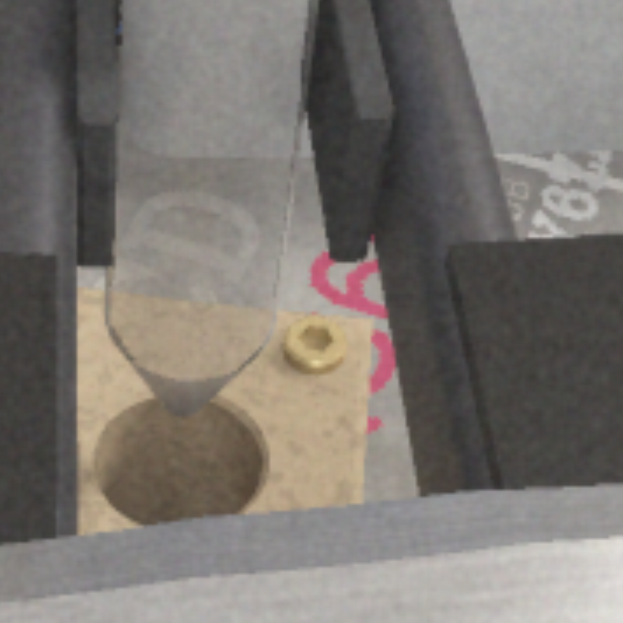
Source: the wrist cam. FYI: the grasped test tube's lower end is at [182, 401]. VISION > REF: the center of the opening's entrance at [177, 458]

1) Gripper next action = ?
It's lined up and straight, so push it straight in.
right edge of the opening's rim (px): [262, 463]
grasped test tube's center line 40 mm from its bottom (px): [210, 57]
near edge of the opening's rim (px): [171, 528]
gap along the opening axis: 8.3 mm
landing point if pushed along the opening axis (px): [177, 454]
